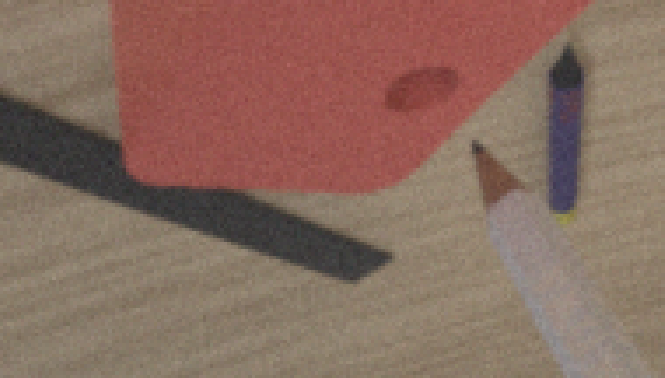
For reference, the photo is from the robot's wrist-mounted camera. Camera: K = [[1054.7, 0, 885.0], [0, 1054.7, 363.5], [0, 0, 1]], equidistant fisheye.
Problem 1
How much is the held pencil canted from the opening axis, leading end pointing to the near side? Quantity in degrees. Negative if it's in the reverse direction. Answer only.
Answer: -24
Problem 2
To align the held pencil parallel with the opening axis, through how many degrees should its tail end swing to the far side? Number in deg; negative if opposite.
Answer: 24
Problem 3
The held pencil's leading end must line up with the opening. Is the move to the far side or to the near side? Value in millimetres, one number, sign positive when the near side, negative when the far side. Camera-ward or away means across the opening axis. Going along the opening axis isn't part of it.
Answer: 8.5
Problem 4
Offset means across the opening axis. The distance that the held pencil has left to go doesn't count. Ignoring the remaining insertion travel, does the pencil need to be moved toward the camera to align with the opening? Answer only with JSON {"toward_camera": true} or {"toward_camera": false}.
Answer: {"toward_camera": true}
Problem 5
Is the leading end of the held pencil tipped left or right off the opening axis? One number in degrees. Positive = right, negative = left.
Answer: -7
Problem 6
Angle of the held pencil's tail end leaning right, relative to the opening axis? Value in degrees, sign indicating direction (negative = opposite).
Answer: 7
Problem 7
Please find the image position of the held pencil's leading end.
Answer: (474, 141)
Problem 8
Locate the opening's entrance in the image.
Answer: (422, 89)
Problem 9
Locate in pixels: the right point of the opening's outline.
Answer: (460, 77)
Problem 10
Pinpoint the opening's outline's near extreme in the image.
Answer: (416, 69)
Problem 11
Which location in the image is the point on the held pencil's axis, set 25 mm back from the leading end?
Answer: (523, 230)
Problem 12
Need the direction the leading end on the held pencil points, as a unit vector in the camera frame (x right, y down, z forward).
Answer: [-0.56, -0.68, 0.48]
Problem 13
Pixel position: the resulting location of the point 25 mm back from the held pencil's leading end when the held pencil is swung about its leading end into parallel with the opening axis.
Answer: (516, 273)
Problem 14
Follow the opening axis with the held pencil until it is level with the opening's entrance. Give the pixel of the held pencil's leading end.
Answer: (462, 103)
